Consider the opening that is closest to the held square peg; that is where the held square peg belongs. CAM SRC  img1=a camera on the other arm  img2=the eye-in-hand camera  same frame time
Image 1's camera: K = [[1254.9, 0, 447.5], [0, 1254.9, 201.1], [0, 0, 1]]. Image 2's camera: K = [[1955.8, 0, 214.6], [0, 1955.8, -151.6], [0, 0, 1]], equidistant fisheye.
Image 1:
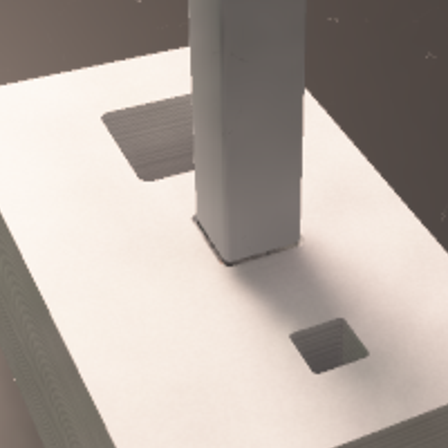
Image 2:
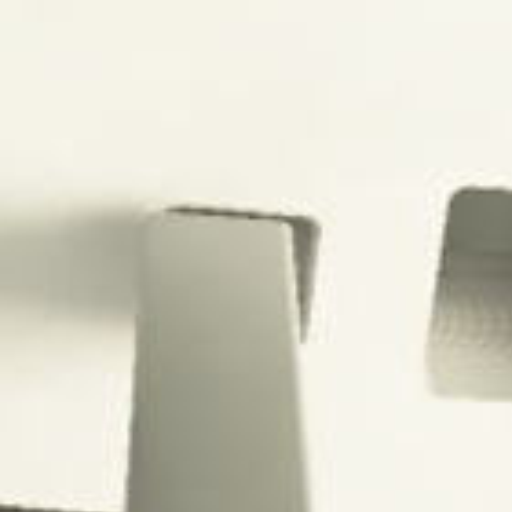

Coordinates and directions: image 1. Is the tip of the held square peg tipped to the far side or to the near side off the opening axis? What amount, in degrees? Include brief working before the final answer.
If it were straight, the held square peg would be seen about 50° from end-on
It's seen about 50° from end-on
Its rear end leans 50 - 50 = 0°
Answer: 0°

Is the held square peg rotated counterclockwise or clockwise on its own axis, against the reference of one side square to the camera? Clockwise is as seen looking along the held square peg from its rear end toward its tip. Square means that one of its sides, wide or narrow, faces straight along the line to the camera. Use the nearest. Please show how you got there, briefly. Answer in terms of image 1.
Across its tip, its midline runs from x=210, y=238 to x=285, y=217
Square to the camera, that would run from x=206, y=228 to x=288, y=227
So it's rolled about 24° counterclockwise
Answer: Counterclockwise

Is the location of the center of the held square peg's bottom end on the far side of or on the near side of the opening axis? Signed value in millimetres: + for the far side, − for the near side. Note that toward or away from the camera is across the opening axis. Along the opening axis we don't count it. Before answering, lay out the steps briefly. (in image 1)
Image 1: tip at x=248, y=227, opening at x=247, y=229
Image 2: tip at x=211, y=280, opening at x=234, y=280
Let g be the gap along the axis, d the offset away from image 1's camera, and s the offset to the right in image 1
s ≈ 0.0 mm
In image 1 it looks 0.3 mm out along the axis: 0.77 g + 0.64 d = 0.3
In image 2 it looks -2.6 mm across the axis (right is positive): 0.86 d - 0.51 s = -2.6
Solving: g = 2.9 mm, d = -3.0 mm
Answer: -3.0

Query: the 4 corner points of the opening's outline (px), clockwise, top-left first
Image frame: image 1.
x=194, y=216, x=268, y=196, x=302, y=242, x=226, y=264

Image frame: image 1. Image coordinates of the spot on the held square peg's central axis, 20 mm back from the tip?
x=247, y=147

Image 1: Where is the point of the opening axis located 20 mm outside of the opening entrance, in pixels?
x=247, y=150

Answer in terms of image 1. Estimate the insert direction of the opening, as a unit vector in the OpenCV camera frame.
[-0.09, 0.78, 0.61]

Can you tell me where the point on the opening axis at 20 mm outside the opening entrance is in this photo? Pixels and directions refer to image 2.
x=237, y=365

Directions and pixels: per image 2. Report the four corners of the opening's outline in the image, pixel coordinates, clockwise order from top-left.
x=168, y=209, x=315, y=220, x=299, y=348, x=156, y=337

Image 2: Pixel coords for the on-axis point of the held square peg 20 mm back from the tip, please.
x=212, y=367

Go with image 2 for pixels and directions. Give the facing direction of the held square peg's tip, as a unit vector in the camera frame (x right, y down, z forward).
[0.00, -0.25, 0.97]

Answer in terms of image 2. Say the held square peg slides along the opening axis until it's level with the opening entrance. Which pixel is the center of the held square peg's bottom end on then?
x=211, y=269

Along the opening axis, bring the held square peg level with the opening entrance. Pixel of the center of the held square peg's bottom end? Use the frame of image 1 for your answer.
x=248, y=238
